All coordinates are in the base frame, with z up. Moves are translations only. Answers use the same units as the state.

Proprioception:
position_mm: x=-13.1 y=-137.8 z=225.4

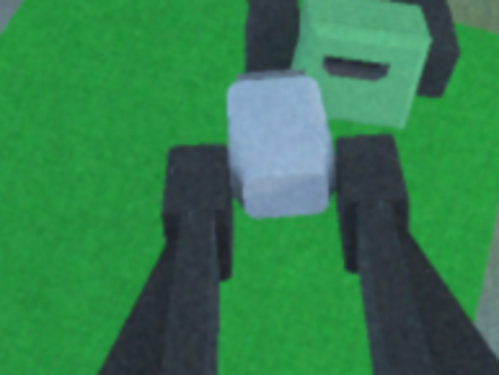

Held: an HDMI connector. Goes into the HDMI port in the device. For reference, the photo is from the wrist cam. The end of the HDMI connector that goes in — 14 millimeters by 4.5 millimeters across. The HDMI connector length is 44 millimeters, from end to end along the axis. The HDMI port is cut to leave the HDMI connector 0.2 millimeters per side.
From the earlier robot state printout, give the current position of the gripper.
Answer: x=-13.1 y=-137.8 z=225.4
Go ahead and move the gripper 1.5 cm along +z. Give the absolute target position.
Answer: x=-13.1 y=-137.8 z=240.4
